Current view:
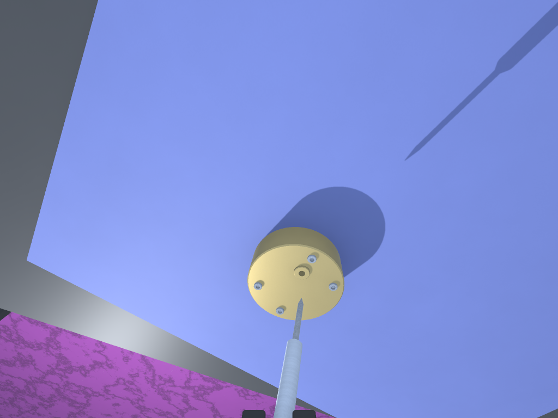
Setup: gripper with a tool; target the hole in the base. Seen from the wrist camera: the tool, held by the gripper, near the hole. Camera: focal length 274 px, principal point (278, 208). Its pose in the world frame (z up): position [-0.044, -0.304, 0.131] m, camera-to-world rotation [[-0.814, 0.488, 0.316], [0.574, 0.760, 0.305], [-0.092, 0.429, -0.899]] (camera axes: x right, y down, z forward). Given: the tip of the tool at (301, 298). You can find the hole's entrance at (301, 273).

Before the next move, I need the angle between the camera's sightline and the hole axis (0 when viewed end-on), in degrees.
38.7°
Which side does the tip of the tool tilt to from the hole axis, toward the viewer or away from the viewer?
Away
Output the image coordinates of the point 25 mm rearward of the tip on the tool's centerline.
(296, 333)
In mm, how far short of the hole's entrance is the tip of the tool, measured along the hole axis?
24 mm
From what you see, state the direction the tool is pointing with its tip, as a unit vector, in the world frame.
[-0.05, 0.08, -1.00]
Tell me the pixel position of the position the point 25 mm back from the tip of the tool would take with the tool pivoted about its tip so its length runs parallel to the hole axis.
(300, 335)
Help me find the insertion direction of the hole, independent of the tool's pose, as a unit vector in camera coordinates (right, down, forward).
[0.09, -0.43, 0.90]
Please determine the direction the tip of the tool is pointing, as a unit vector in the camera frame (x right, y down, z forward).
[0.18, -0.39, 0.90]
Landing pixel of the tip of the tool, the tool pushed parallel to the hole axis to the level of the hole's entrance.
(302, 272)
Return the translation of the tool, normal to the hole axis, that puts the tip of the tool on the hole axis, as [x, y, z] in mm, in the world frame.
[0.9, 0.9, 0.0]
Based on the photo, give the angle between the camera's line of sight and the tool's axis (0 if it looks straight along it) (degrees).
41.6°
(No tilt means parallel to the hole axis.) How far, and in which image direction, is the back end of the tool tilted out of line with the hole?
4.9° to the left
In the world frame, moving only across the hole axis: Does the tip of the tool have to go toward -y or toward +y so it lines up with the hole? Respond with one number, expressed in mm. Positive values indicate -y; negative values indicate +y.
-1
